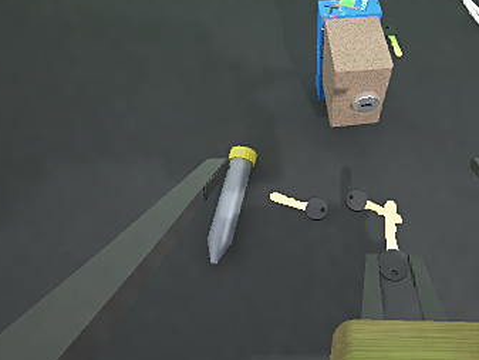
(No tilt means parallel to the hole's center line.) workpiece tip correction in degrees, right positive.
-10
